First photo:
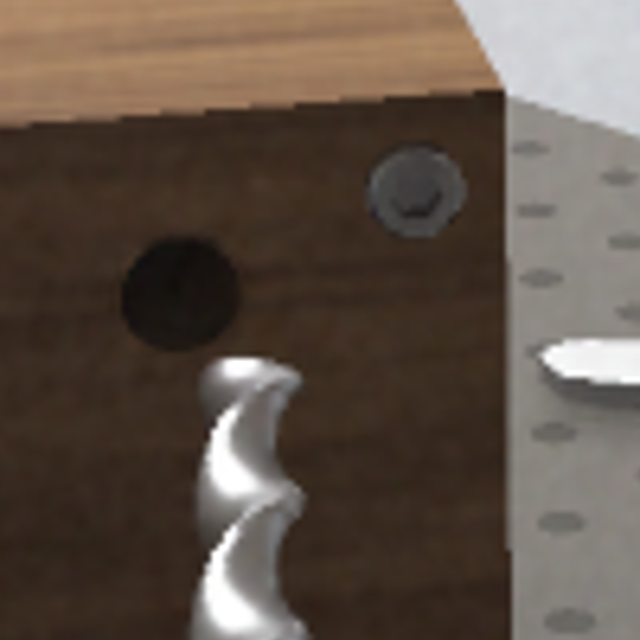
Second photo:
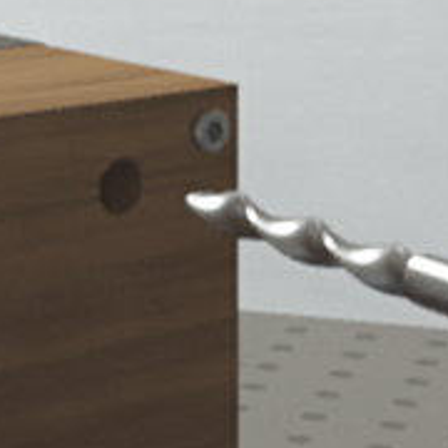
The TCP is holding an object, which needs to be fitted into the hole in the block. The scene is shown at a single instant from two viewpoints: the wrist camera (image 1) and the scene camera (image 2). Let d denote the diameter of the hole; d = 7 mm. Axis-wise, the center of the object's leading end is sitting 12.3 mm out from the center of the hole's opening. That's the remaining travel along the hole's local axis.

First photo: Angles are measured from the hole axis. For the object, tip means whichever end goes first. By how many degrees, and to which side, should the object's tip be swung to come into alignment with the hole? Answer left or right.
7 degrees, left
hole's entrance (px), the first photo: (181, 300)
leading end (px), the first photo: (252, 381)
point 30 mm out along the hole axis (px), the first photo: (244, 529)
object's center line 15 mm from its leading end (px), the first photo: (251, 502)
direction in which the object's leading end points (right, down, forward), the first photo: [-0.02, -0.32, 0.95]
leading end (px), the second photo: (205, 203)
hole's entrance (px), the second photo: (123, 188)
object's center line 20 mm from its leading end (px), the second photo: (305, 238)
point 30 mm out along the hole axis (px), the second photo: (291, 235)
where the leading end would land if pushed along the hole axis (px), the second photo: (139, 185)
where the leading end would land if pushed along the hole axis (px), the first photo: (226, 295)

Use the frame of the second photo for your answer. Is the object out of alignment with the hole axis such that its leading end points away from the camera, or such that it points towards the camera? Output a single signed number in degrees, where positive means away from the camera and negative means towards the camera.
+7

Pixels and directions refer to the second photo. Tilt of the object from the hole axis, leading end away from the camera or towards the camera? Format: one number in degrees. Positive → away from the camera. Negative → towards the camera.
+7
